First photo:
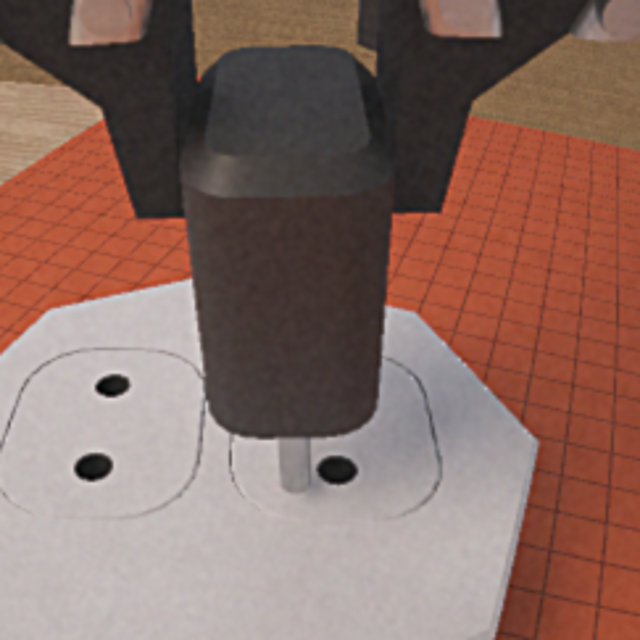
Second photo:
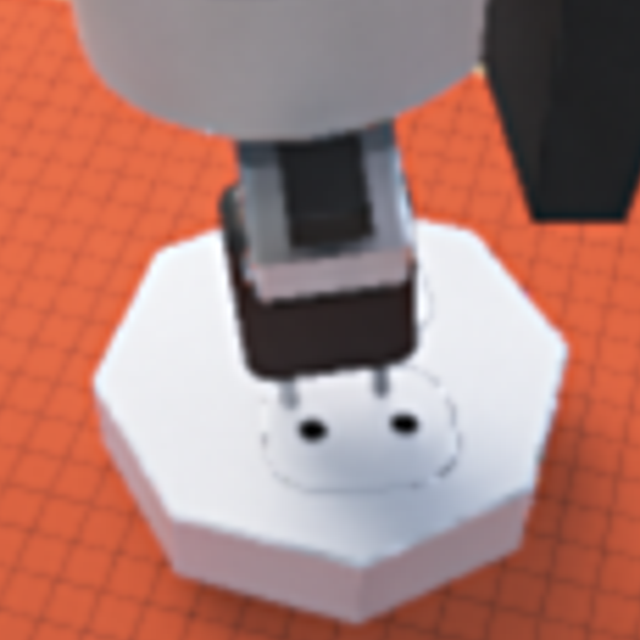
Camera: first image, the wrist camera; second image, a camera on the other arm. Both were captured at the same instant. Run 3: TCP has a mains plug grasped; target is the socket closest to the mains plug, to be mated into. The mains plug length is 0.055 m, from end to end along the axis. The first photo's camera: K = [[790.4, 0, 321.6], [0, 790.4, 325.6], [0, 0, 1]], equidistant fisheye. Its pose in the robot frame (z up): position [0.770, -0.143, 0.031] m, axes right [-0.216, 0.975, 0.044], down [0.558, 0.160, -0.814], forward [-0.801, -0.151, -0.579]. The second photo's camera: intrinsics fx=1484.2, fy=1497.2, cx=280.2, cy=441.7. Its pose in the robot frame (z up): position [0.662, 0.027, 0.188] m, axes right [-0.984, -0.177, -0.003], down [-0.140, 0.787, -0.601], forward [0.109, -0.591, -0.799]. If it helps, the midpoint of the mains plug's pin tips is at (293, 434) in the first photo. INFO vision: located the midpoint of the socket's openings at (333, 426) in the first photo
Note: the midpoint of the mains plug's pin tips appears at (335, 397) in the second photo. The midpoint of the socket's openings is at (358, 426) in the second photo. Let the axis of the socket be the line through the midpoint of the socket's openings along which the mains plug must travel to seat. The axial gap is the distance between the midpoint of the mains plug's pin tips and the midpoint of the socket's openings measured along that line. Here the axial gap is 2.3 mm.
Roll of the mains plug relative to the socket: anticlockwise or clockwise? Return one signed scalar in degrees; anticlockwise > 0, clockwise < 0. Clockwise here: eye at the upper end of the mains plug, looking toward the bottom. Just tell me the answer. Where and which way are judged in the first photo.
0

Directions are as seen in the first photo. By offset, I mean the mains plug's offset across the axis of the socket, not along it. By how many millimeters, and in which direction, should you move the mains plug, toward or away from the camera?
4.6 mm away from the camera

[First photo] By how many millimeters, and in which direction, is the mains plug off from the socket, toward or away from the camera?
4.6 mm toward the camera

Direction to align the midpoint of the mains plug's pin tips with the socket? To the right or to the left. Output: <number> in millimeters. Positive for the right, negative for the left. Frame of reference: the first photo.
+6.0

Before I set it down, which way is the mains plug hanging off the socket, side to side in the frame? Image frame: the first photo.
Left

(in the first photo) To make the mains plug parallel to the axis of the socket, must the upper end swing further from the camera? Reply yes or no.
Yes

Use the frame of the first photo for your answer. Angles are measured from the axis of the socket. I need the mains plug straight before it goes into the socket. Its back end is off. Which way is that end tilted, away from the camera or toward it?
Toward the camera.

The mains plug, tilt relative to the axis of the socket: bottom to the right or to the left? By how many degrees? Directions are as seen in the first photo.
2° right

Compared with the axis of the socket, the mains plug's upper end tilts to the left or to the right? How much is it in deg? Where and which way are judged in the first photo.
2° left

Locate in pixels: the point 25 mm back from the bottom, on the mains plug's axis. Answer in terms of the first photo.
(290, 305)

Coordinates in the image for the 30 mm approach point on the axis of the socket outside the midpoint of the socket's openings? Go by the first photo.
(345, 261)

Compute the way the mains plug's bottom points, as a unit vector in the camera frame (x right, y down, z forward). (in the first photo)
[-0.01, 0.76, 0.65]

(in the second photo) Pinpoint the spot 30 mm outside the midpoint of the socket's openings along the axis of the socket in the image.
(364, 329)

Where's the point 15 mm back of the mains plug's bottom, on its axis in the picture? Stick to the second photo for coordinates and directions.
(330, 347)

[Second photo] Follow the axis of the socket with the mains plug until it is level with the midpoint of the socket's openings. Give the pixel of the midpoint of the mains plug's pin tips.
(335, 404)

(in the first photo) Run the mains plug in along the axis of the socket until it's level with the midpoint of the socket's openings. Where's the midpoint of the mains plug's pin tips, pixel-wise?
(293, 445)
